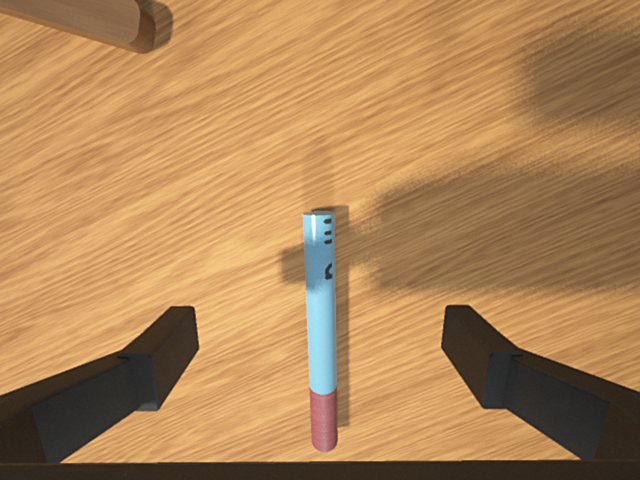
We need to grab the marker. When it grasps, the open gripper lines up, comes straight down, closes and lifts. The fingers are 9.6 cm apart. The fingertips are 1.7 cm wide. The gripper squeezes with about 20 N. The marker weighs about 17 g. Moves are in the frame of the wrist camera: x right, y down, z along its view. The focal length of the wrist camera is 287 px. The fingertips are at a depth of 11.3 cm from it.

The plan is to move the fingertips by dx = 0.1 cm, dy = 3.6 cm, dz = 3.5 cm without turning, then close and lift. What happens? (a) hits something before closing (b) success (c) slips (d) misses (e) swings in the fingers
d

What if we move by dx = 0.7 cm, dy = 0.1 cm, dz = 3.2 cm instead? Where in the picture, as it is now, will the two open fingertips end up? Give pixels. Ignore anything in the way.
(239, 310) and (429, 309)

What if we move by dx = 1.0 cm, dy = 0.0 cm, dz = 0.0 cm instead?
(224, 328) and (468, 327)

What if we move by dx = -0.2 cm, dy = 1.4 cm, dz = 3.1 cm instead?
(220, 337) and (411, 336)

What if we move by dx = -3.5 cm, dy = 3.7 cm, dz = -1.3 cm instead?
(79, 446) and (357, 444)

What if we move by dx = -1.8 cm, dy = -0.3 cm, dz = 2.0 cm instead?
(176, 308) and (384, 308)

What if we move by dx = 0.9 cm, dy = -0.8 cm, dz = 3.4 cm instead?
(243, 291) and (431, 290)
